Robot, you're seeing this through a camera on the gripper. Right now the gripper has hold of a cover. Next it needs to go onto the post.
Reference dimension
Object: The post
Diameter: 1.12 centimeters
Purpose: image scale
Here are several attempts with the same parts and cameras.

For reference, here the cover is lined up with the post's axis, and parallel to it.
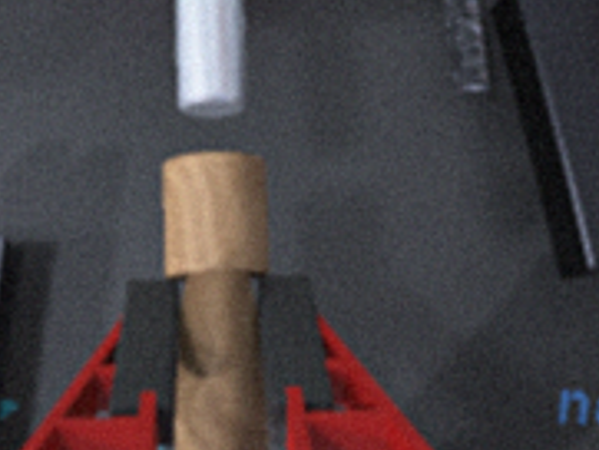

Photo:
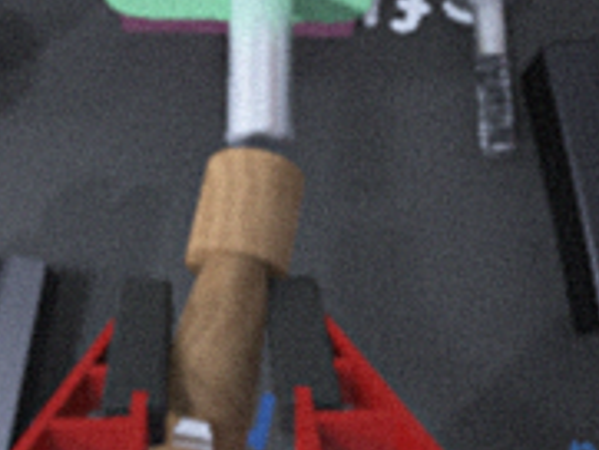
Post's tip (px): [259, 145]
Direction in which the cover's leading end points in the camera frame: [0.21, -0.85, 0.49]

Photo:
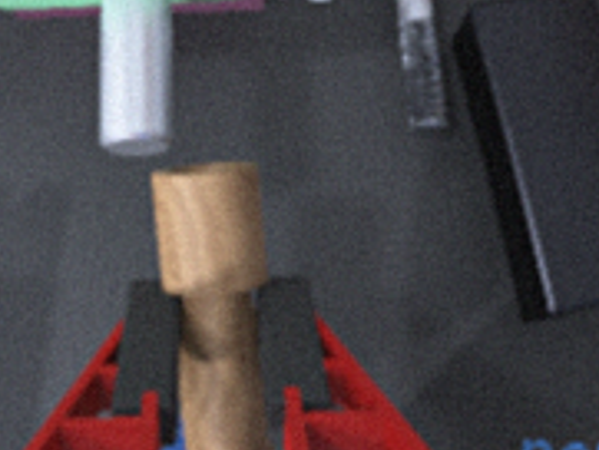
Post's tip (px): [137, 147]
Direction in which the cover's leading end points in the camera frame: [-0.09, -0.99, -0.07]

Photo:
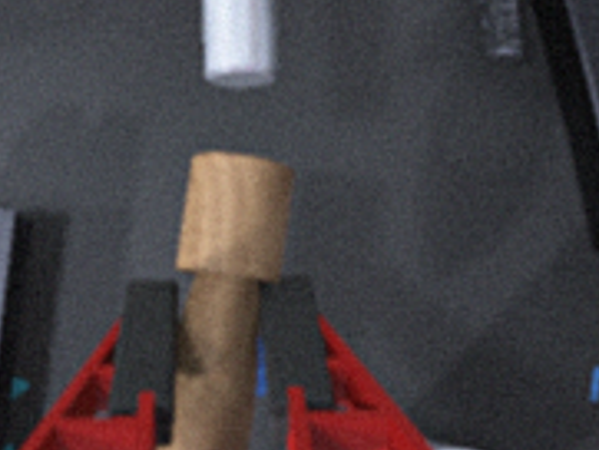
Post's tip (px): [242, 79]
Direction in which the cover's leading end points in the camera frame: [0.15, -0.97, 0.19]

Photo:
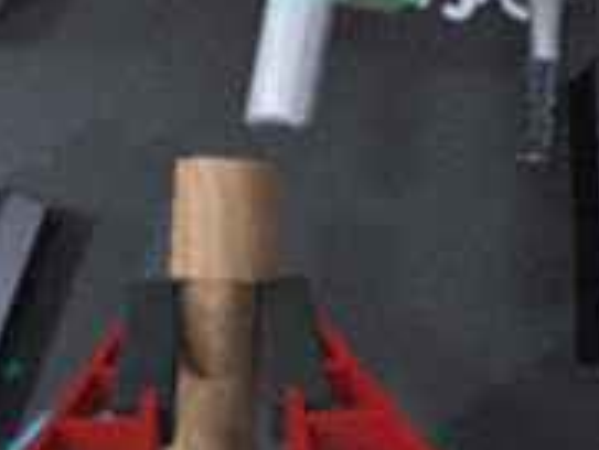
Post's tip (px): [278, 129]
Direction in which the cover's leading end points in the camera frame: [0.06, -0.99, 0.11]

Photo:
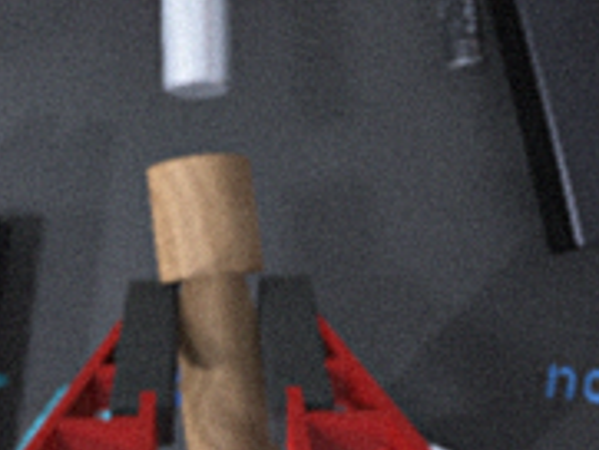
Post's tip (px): [198, 90]
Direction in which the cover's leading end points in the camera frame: [-0.12, -0.97, 0.19]

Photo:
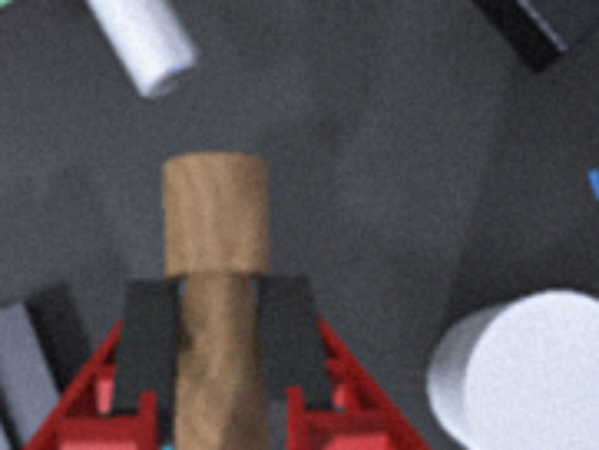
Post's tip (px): [175, 80]
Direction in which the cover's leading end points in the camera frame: [-0.02, -0.97, 0.24]

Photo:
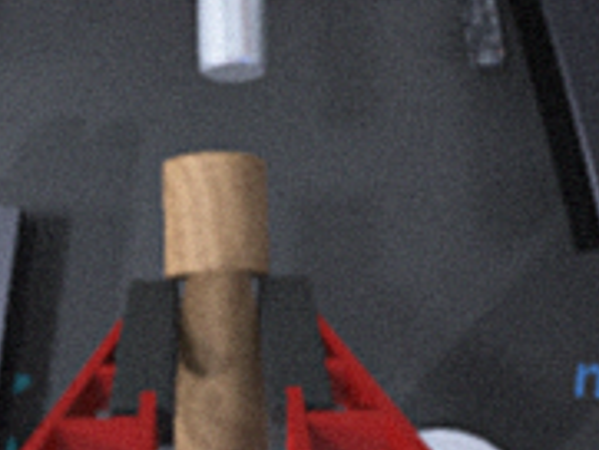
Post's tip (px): [234, 72]
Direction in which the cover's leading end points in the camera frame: [-0.02, -0.97, 0.24]
